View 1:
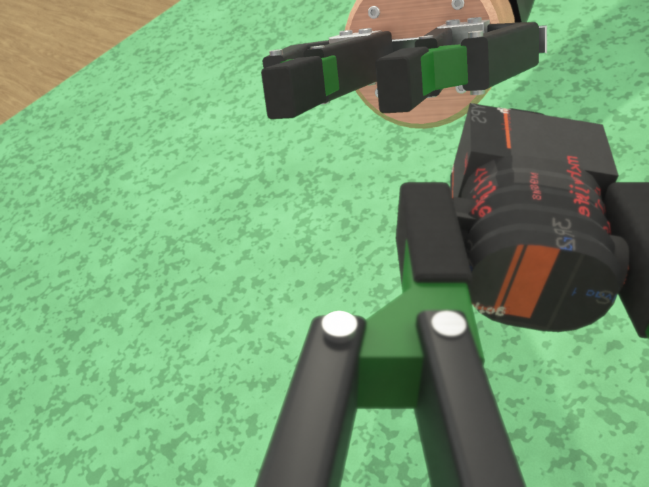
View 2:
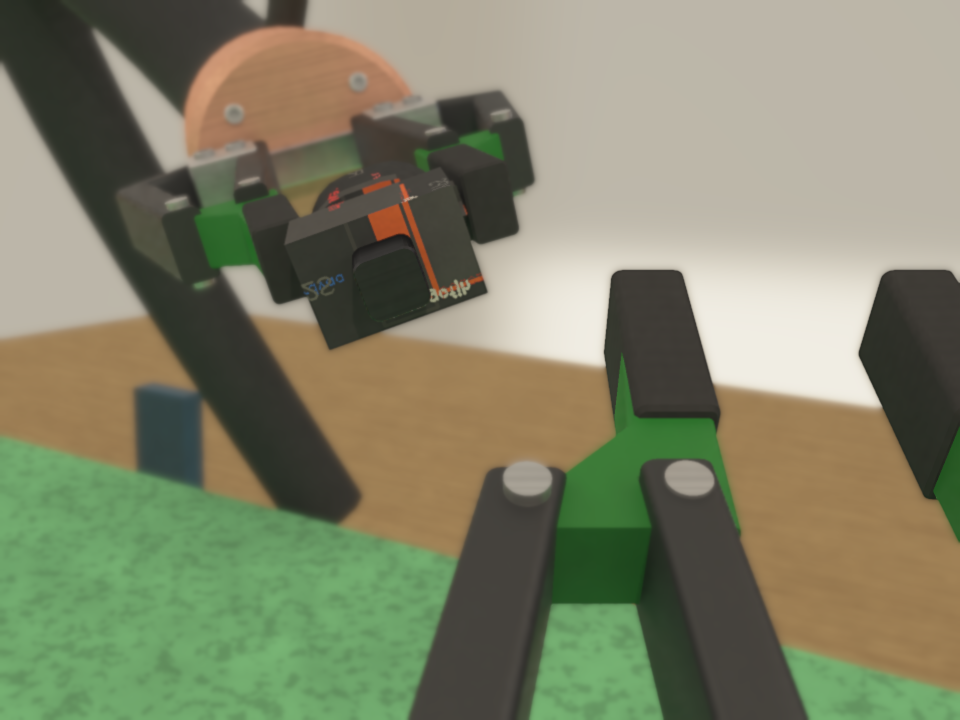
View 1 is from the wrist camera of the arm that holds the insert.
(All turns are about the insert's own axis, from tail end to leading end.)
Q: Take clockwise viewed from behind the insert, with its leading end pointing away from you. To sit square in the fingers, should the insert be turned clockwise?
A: No

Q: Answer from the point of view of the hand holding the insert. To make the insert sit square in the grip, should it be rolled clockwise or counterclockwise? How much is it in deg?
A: Counterclockwise, 6 degrees

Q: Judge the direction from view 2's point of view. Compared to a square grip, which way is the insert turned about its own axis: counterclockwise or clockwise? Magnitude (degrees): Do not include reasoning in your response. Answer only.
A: Counterclockwise, 6 degrees

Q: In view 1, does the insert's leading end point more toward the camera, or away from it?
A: Away

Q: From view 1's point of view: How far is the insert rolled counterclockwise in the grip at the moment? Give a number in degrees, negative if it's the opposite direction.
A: -6
